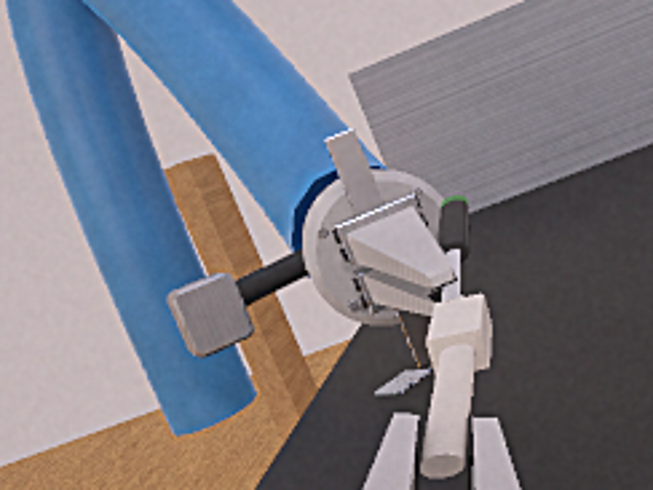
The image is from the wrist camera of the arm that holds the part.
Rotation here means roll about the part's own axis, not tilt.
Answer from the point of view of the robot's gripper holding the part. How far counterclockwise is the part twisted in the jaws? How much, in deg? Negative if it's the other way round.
16.6
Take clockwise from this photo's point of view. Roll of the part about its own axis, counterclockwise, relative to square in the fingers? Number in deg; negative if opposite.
16.6
